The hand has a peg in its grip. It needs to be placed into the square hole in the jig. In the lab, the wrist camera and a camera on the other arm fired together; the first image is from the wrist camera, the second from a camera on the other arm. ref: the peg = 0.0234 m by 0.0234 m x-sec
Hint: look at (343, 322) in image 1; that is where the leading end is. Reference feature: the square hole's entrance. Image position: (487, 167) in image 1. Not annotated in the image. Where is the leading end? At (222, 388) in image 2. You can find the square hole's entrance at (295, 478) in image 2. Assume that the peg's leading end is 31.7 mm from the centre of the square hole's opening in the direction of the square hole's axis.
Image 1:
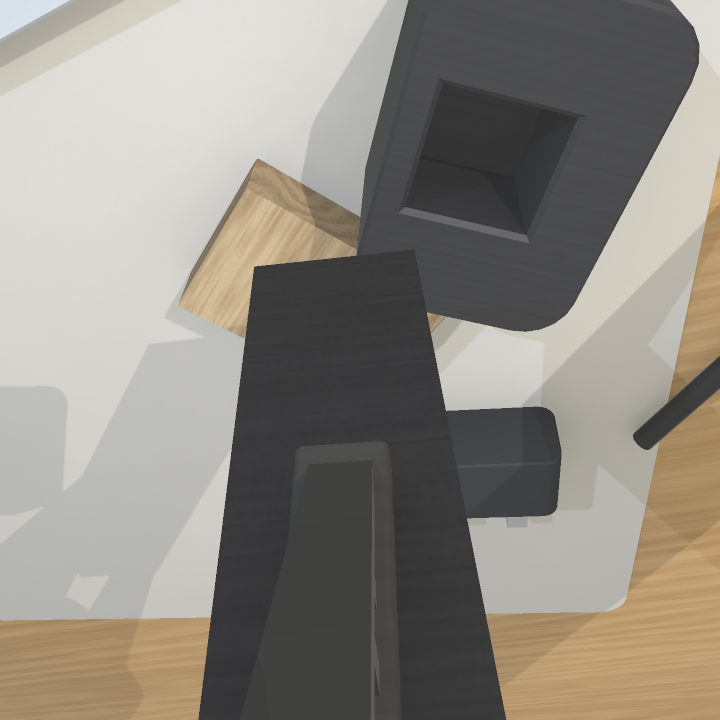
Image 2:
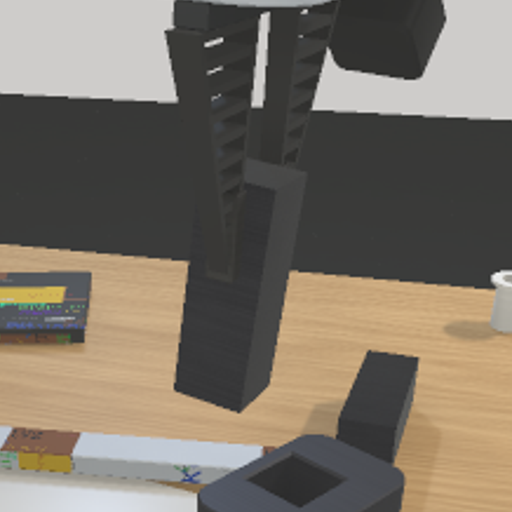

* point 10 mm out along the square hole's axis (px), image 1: (492, 195)
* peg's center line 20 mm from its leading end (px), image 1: (346, 411)
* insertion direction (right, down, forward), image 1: [0.05, -0.66, 0.75]
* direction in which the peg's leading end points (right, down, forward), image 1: [-0.04, -0.63, 0.78]
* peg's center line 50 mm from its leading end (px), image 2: (244, 238)
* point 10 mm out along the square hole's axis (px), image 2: (297, 452)
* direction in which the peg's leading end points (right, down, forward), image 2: [-0.10, 0.84, 0.54]
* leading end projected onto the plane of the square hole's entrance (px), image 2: (219, 471)
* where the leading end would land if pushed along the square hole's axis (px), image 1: (354, 216)
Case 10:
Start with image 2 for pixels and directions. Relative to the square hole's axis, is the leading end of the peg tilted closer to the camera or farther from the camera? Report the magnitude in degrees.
farther, 1°
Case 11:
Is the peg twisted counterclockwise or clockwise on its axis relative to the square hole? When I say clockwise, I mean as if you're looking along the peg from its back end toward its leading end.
counterclockwise
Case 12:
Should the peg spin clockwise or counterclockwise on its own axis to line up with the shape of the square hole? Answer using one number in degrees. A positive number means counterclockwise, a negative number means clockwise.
-18
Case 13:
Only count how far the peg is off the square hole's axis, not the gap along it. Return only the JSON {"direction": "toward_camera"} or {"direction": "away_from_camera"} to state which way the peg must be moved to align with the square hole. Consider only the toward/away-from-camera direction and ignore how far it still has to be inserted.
{"direction": "toward_camera"}
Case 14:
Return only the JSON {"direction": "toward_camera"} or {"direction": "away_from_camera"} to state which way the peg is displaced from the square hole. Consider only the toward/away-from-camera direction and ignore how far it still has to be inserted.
{"direction": "away_from_camera"}
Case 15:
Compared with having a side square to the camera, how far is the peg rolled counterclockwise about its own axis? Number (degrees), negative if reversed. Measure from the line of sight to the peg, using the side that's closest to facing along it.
-22
